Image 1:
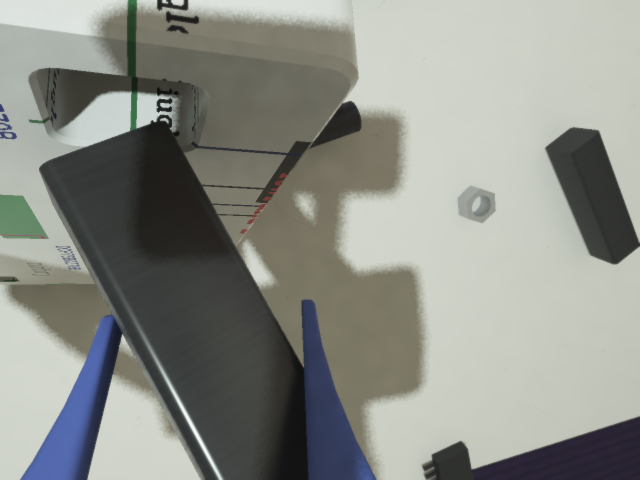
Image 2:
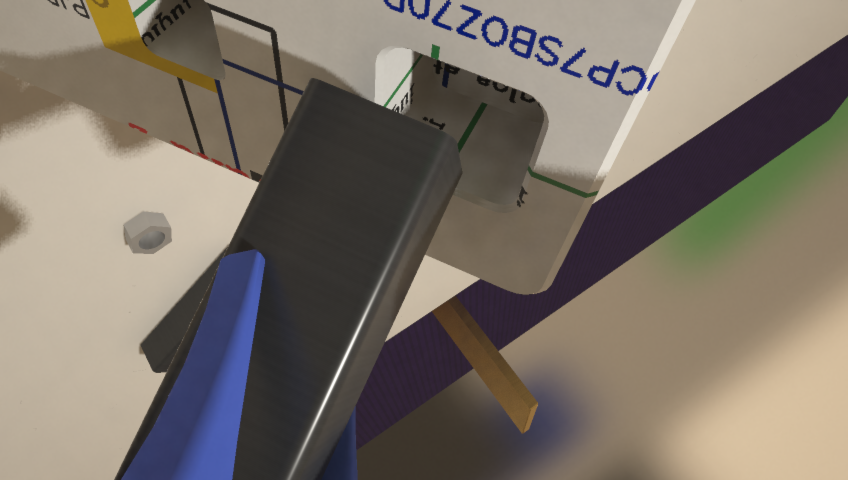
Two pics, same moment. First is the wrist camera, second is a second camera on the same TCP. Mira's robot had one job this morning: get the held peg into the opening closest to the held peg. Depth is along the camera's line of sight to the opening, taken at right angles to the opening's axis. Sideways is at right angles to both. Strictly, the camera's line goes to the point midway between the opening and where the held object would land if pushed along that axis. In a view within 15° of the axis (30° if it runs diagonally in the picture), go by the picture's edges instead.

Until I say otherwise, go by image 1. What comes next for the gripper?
Swing the held peg's back end 28° left, pivoting on its tip. Shift the held peg 3 mm right and 8 mm toward the camera. Then slide it straight in.

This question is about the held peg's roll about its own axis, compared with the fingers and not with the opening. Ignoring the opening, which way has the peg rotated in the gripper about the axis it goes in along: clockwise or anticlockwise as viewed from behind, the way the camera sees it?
clockwise

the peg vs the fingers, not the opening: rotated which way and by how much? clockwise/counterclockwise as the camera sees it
clockwise, 24°

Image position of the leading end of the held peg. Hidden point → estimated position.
[107, 165]

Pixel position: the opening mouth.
[125, 117]

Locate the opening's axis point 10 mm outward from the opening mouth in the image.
[123, 169]

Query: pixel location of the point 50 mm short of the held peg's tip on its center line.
[235, 397]

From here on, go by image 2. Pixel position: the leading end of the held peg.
[392, 130]

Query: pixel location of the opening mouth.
[452, 136]

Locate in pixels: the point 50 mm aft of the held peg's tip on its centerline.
[249, 431]

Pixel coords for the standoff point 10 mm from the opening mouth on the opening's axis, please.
[426, 179]

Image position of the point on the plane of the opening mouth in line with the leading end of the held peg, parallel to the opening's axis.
[409, 105]

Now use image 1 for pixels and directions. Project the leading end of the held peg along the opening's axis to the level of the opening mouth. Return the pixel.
[108, 135]

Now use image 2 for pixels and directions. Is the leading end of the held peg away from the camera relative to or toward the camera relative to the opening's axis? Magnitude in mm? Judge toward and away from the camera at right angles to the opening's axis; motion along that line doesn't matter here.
Toward, 1 mm

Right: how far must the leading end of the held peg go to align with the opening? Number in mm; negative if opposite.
8
